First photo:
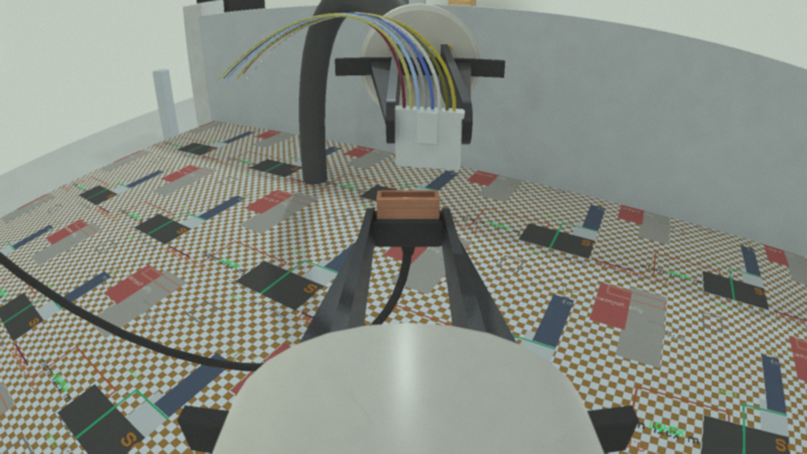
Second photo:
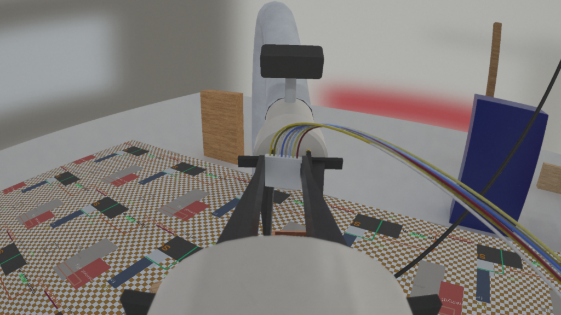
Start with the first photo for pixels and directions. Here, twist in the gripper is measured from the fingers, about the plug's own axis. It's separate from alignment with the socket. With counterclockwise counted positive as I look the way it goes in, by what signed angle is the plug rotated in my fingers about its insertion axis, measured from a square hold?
-11.5°

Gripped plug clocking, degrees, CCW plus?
-11.5°

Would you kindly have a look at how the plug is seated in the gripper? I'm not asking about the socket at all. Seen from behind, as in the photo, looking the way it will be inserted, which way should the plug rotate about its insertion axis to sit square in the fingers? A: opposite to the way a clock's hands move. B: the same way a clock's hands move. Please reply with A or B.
A

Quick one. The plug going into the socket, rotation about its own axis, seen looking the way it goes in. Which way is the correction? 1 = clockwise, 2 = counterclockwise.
2

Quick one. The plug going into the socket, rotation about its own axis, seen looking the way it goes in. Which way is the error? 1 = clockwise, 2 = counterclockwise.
1

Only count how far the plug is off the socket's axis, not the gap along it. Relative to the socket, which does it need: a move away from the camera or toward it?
away

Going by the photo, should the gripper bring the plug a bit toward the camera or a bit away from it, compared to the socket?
A bit away from the camera, 23 mm.

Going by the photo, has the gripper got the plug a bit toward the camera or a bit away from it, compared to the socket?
A bit toward the camera, 23 mm.

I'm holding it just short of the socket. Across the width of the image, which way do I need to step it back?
To the left.
